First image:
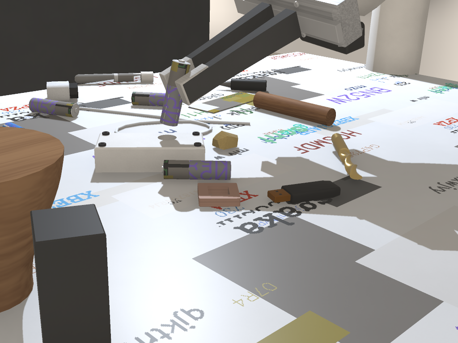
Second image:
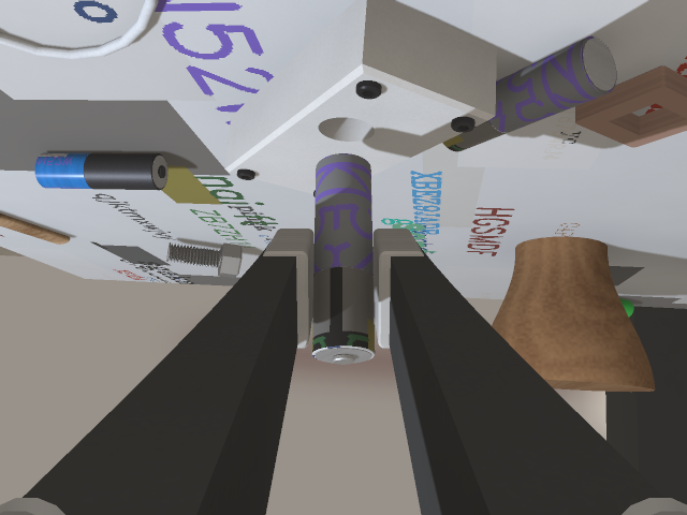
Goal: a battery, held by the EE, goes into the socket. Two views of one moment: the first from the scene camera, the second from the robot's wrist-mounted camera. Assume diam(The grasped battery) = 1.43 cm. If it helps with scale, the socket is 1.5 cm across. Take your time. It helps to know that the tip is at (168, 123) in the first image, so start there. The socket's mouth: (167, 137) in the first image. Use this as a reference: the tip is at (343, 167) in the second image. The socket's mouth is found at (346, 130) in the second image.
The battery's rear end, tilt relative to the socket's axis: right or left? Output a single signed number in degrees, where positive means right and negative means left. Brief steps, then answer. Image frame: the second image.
Tip at (343, 167)
50 mm back along its center line: (343, 356)
If it were straight, that would be at (328, 362)
The difference has a component of 14.4 px right
At about 4.28 px/mm, that's 14.4 / 4.28 = 3.4 mm
Its rear end leans asin(3.4 / 50) = 4° that way, so its tip points left
Answer: 4
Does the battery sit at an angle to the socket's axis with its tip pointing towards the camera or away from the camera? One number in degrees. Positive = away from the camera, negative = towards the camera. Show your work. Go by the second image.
If it were straight, the battery would be seen about 69° from end-on
It's seen about 58° from end-on
Its rear end leans 69 - 58 = 11° towards the camera, so its tip points away from the camera
Answer: 11
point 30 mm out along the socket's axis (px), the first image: (166, 100)
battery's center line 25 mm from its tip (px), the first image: (175, 93)
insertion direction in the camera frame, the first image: [-0.03, 0.93, 0.36]
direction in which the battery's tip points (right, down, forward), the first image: [-0.23, 0.93, 0.29]
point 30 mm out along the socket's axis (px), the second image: (337, 239)
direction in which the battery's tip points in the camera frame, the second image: [0.00, -0.91, 0.41]
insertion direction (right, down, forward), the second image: [0.07, -0.97, 0.23]
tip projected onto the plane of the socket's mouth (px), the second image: (346, 127)
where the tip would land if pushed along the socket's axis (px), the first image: (168, 137)
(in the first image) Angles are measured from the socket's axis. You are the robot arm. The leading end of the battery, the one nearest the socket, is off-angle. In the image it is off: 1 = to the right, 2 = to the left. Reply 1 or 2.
2
